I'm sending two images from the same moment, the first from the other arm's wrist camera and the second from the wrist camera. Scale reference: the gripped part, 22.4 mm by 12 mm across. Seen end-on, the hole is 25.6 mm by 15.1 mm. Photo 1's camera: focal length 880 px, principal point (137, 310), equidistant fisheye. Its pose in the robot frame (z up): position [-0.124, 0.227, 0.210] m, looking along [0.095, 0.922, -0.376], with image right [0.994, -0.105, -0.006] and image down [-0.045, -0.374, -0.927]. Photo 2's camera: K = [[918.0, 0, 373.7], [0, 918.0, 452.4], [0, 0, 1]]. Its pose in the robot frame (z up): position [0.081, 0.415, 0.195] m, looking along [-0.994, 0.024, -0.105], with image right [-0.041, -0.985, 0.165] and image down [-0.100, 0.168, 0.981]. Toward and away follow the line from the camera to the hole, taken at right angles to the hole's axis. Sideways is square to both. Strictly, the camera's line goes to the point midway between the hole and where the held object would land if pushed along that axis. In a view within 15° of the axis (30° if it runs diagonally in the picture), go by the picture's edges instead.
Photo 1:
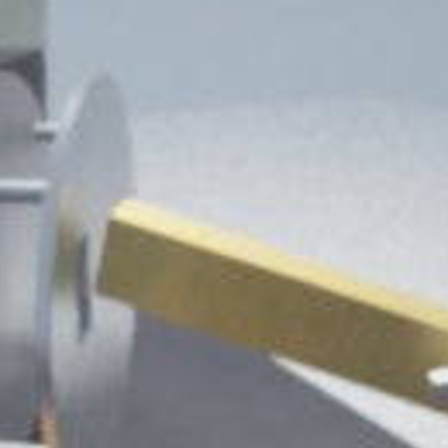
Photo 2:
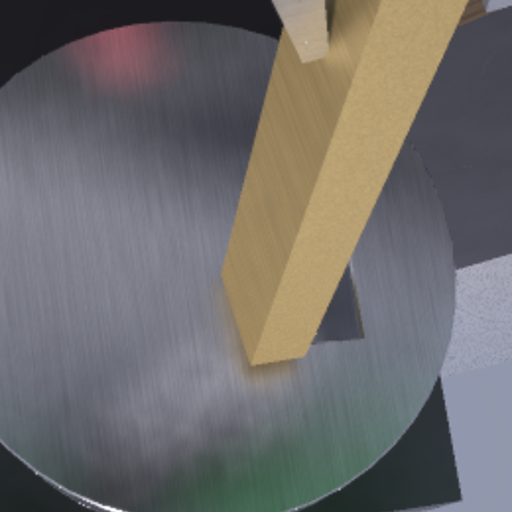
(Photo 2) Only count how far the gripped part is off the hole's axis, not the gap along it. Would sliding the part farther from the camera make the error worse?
No
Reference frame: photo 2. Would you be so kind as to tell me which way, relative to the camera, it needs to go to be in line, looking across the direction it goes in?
Away from the camera
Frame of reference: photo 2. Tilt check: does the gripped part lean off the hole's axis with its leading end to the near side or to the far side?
Near side
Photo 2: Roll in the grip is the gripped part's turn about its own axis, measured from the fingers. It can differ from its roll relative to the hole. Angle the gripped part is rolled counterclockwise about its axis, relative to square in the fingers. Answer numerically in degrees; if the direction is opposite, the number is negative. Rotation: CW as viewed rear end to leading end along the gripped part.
3.8
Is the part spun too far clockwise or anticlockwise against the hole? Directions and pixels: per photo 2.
anticlockwise
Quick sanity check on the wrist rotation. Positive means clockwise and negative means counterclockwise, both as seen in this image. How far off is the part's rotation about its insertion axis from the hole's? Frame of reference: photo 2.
-5.9°
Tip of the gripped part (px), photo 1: (107, 245)
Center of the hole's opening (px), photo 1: (83, 291)
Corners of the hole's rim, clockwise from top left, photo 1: (88, 231), (91, 327), (78, 352), (75, 250)
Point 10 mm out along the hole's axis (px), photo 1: (124, 293)
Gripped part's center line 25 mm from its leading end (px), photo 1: (201, 277)
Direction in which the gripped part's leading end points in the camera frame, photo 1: [-0.93, -0.32, 0.16]
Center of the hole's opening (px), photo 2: (319, 284)
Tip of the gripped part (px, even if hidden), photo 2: (261, 317)
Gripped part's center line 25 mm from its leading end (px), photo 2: (285, 248)
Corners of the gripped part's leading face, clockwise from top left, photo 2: (225, 279), (270, 273), (299, 355), (252, 363)
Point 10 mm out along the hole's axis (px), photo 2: (327, 269)
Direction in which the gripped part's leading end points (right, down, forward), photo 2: [-0.29, 0.39, 0.87]
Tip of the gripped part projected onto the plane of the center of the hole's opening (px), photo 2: (260, 321)
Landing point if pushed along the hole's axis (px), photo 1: (95, 245)
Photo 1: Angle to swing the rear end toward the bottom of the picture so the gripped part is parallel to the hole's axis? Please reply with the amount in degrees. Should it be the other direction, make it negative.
-15.7
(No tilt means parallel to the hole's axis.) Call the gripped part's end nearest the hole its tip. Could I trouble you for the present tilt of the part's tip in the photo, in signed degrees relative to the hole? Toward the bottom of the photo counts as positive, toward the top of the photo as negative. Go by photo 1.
-15.7°
